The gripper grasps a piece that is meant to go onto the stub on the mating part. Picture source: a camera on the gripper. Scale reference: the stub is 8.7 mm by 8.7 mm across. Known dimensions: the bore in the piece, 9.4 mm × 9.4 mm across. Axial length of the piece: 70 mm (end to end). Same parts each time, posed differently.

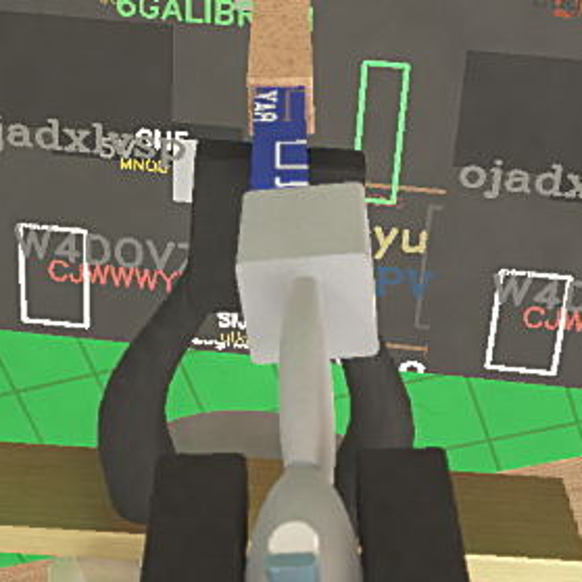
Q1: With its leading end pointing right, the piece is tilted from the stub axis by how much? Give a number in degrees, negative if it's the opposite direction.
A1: 1
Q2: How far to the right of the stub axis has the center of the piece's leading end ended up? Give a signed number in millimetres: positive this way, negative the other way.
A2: 4.3
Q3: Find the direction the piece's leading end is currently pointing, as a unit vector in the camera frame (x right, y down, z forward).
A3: [0.02, -0.43, 0.90]
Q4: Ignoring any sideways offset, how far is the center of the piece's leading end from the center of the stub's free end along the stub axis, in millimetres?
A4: 9.5 mm

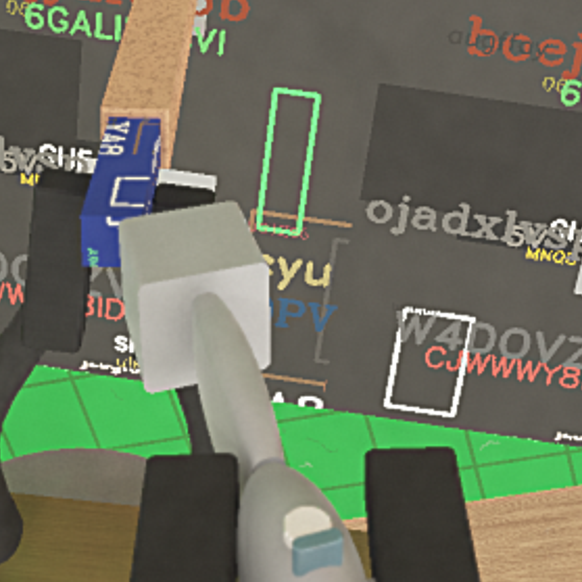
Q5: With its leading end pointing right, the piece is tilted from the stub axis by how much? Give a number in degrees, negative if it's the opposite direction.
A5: -16
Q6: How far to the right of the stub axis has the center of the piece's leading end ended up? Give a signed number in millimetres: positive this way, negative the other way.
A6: 10.4
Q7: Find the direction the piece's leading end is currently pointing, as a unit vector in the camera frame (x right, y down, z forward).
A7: [-0.30, -0.36, 0.89]
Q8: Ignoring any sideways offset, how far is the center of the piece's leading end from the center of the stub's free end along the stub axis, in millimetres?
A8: 2.6 mm

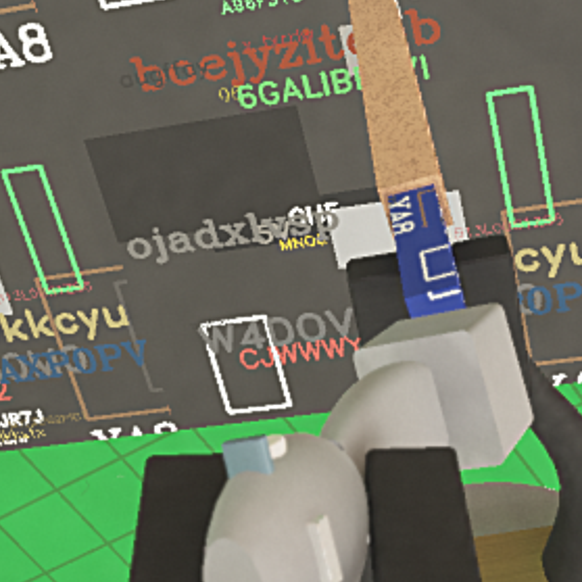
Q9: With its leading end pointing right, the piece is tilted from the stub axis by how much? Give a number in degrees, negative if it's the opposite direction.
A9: 20
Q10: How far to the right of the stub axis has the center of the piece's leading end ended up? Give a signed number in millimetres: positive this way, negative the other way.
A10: 1.7
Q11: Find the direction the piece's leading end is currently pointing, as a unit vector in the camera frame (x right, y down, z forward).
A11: [0.42, 0.01, 0.91]
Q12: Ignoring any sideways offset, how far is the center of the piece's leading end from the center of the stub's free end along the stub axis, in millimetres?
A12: 16.5 mm

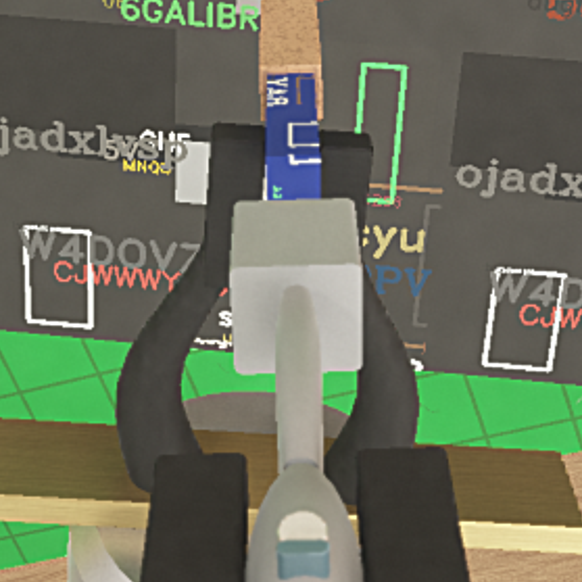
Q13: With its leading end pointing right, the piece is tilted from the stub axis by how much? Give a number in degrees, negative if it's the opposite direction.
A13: 0
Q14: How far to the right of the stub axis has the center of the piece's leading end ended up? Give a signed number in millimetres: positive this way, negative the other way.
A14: 0.0
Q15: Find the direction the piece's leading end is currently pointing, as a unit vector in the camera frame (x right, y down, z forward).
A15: [-0.02, -0.38, 0.93]
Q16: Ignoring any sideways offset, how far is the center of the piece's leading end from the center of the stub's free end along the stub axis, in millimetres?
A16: 19.6 mm

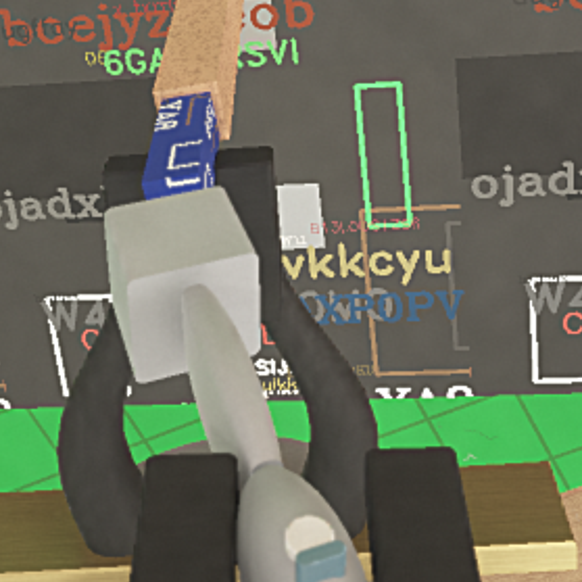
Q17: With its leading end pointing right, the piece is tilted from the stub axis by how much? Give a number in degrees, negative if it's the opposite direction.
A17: -20
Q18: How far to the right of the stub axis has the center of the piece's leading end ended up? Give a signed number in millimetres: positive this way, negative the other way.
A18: 0.0
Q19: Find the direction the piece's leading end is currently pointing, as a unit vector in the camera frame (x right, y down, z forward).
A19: [-0.33, -0.41, 0.85]
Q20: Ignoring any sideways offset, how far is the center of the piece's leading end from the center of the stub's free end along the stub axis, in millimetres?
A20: 12.0 mm

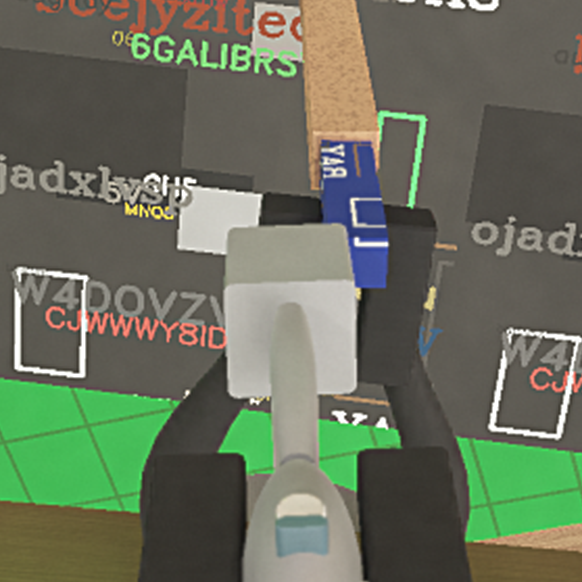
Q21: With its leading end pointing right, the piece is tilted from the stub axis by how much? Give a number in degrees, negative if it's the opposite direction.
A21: -1
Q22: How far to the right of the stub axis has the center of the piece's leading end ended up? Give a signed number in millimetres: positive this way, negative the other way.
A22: -10.4
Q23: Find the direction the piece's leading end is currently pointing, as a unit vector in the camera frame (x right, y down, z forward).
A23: [-0.03, -0.28, 0.96]
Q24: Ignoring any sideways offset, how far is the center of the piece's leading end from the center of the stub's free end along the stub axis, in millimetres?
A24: 0.9 mm

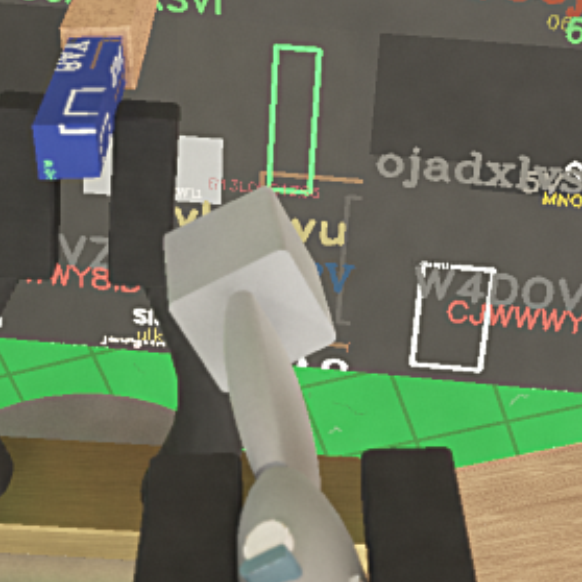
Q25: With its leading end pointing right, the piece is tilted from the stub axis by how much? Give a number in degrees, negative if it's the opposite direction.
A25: -8
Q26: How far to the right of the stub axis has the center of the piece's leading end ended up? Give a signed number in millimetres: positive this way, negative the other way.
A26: 27.1
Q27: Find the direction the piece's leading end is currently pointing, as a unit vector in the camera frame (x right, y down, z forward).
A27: [-0.16, -0.37, 0.92]
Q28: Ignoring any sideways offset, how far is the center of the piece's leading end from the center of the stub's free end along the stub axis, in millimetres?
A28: 1.6 mm

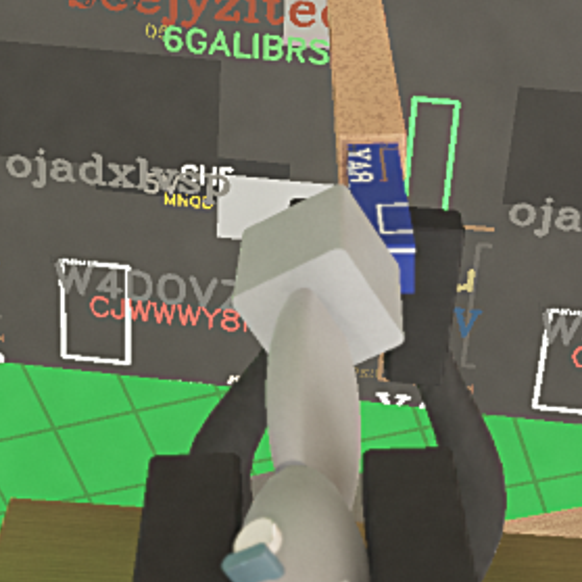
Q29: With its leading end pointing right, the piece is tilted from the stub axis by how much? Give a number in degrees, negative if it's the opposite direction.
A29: 3
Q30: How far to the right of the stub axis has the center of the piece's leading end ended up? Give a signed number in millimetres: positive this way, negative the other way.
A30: -9.2
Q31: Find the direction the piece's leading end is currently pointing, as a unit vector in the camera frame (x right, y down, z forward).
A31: [0.04, -0.38, 0.93]
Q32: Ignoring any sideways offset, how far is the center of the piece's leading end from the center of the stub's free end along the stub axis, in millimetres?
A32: 1.6 mm
